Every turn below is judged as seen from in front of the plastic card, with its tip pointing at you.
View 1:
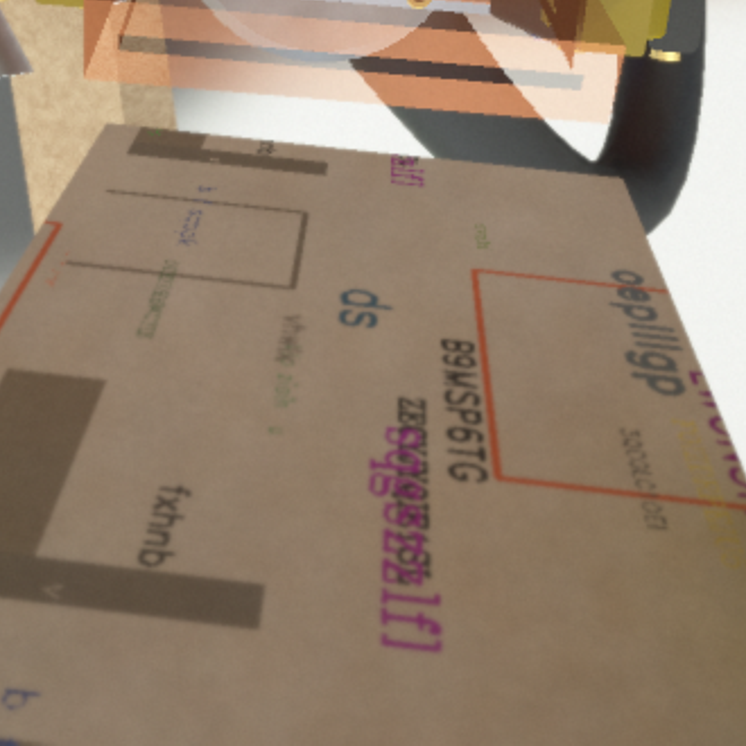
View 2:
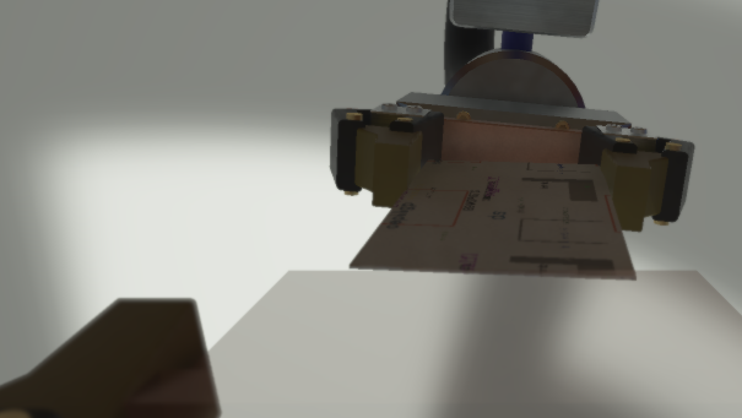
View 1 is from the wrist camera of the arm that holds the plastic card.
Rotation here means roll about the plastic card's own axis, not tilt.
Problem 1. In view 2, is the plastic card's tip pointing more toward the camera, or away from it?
toward

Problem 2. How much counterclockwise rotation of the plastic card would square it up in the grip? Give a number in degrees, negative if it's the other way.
-4.7

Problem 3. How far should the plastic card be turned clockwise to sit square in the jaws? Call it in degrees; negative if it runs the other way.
4.7
